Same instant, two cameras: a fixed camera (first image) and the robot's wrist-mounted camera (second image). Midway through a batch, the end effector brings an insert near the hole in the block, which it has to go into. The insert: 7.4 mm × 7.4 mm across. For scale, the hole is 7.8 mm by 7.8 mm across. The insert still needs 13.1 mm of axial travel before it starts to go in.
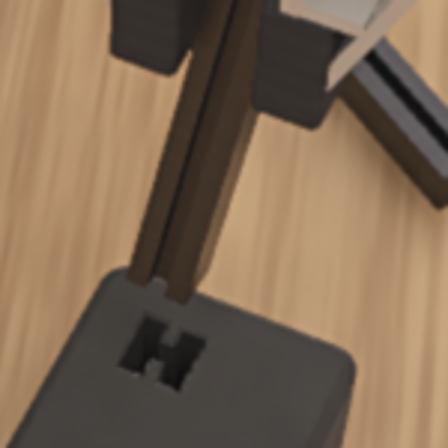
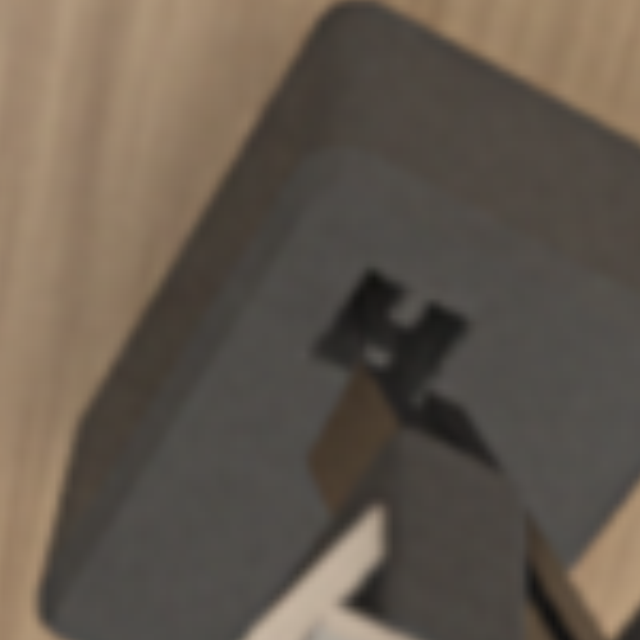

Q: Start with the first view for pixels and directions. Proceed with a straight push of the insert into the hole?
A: Not yet. Tilt the insert's back end 10.1° left and 16.3° toward the camera, pivoting on its tip. Move the insert 1.5 mm toward the camera. Then guide it straight in.
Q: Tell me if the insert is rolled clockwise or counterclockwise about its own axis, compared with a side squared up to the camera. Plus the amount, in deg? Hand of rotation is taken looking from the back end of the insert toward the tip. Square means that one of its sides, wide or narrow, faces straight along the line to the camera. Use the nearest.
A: clockwise, 11.6°
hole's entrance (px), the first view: (162, 351)
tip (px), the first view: (166, 276)
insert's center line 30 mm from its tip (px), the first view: (232, 61)
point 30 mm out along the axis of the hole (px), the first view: (173, 198)
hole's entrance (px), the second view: (389, 340)
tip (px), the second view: (383, 431)
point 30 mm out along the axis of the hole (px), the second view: (368, 617)
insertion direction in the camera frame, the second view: [0.04, -0.62, 0.78]
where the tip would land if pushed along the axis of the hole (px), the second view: (391, 320)
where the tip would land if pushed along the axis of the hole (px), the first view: (162, 340)
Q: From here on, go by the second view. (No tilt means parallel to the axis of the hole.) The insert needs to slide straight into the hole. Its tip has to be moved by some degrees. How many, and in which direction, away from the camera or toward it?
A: 15.4 degrees, toward the camera.
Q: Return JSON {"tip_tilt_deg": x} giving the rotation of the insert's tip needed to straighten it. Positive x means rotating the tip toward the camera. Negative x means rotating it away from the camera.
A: {"tip_tilt_deg": 15.4}
